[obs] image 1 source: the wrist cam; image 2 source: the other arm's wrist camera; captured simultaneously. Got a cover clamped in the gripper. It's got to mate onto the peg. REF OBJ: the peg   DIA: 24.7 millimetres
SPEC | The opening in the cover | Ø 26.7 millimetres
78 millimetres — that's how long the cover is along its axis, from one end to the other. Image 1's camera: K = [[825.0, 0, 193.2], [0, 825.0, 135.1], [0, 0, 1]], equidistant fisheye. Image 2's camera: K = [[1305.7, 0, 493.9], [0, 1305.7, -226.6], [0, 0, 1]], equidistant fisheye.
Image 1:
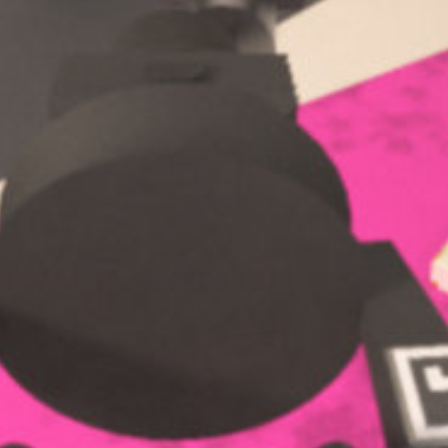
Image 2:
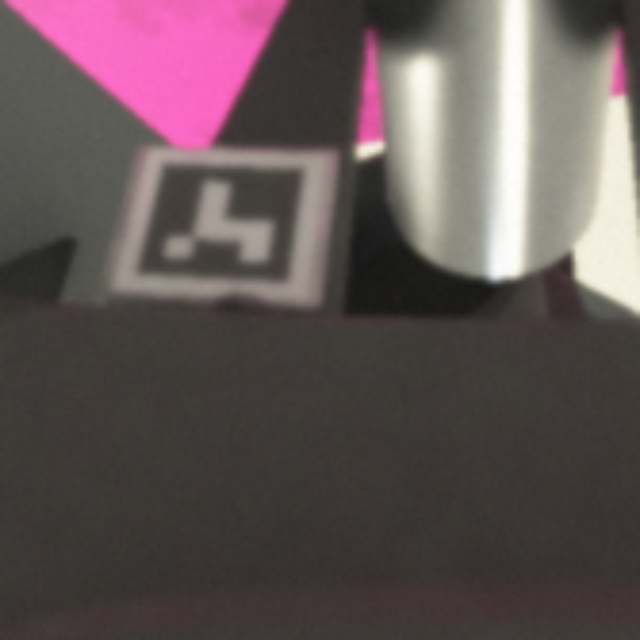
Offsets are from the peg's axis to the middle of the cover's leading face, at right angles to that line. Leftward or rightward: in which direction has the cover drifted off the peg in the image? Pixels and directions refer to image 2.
Leftward

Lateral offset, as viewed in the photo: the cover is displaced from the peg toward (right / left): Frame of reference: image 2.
Left

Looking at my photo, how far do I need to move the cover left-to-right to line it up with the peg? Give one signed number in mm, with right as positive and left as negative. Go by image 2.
+10.5 mm

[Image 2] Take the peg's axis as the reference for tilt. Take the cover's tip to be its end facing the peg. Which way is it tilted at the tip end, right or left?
left

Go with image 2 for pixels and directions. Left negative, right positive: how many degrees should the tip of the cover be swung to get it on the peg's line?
6°

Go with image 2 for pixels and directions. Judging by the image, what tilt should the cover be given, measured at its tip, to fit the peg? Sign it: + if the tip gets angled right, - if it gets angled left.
6°
